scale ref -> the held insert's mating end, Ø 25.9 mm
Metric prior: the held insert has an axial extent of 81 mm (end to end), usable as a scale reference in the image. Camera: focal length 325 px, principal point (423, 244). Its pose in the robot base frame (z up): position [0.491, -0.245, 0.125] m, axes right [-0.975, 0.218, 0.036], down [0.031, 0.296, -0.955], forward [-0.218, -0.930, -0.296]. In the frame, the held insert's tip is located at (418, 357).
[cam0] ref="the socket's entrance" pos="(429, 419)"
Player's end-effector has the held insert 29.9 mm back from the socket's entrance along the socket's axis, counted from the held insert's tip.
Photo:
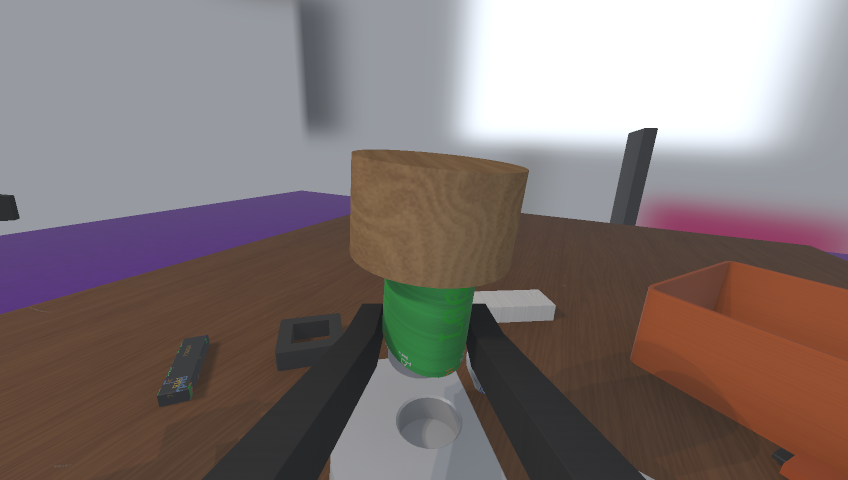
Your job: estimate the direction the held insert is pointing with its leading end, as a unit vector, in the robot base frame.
[0.05, -0.05, -1.00]

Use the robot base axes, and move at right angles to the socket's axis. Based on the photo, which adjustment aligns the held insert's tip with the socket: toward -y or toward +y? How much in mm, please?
+y, 4 mm

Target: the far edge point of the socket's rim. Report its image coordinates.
(429, 396)

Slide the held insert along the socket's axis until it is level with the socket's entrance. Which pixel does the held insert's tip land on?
(416, 414)

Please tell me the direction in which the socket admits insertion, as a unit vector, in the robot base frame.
[0.00, 0.00, -1.00]

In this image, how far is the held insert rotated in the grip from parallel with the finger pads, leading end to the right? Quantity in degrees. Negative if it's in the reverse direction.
-5

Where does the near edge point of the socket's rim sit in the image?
(428, 446)

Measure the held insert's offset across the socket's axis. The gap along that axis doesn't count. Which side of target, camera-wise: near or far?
Far.

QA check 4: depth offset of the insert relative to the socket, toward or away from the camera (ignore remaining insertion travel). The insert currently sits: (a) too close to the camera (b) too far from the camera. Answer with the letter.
b

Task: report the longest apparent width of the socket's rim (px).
62 px

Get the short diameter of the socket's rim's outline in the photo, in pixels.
50 px

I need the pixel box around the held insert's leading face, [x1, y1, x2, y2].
[389, 339, 447, 378]

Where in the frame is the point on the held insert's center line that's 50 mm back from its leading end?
(430, 245)

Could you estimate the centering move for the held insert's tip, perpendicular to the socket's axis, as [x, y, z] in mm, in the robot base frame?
[-4.9, 3.6, 0.0]

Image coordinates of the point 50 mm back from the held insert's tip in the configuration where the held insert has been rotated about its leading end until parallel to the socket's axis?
(422, 243)

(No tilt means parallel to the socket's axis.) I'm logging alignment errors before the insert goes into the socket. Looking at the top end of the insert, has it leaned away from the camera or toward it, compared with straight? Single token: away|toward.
toward

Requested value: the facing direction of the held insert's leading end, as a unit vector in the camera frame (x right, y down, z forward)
[-0.09, 0.94, 0.33]

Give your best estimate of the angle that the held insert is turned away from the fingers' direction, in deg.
86 degrees
